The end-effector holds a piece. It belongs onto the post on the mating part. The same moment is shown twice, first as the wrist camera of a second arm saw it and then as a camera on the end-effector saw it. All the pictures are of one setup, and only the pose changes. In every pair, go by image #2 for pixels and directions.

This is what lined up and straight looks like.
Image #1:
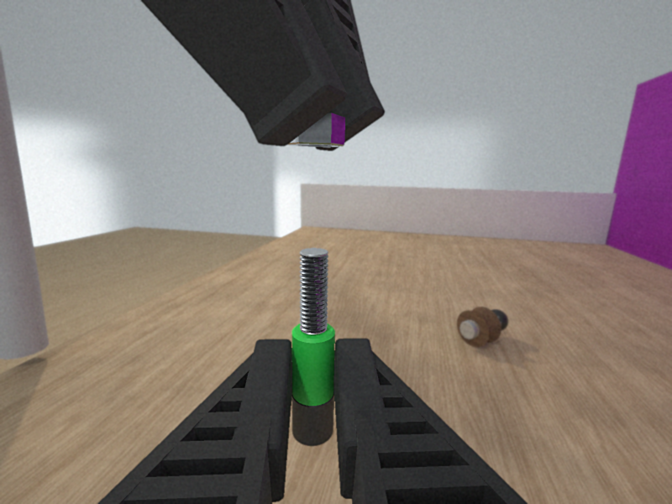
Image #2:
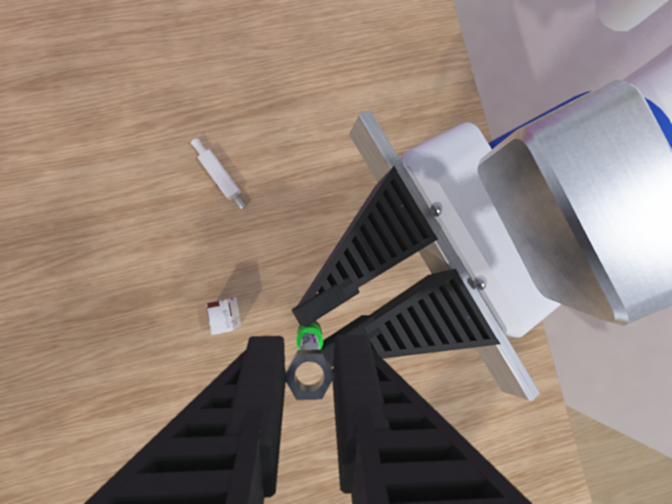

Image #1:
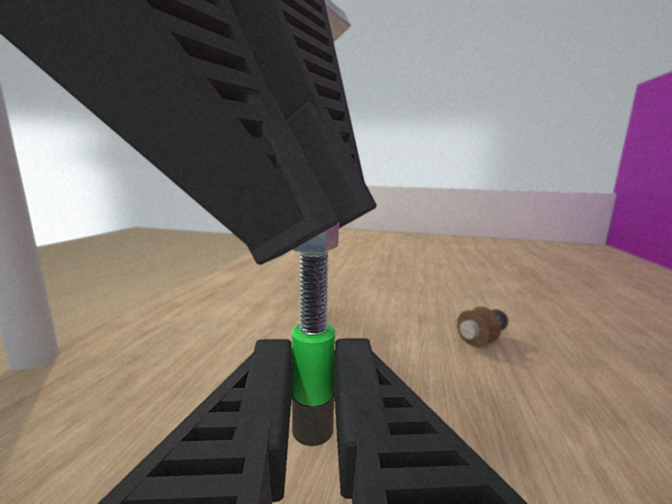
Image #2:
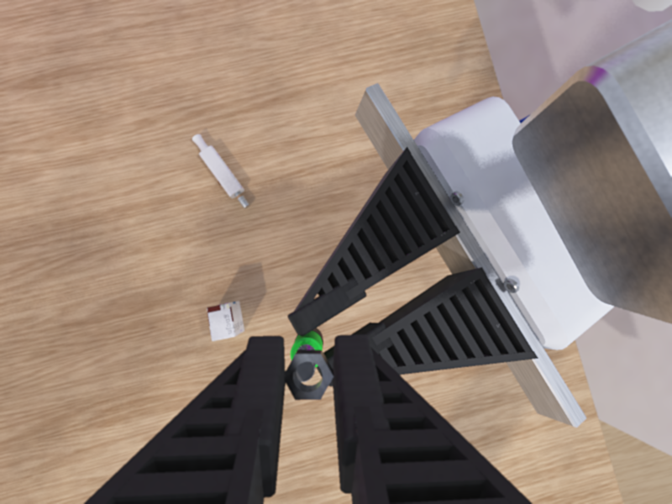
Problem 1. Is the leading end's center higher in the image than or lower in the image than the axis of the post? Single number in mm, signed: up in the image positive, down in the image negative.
0.1

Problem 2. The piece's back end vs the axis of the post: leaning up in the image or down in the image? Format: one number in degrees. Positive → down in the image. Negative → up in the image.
-1

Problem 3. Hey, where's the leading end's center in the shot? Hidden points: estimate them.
(309, 371)

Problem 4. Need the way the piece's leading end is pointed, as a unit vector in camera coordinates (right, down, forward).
[0.01, 0.11, 0.99]
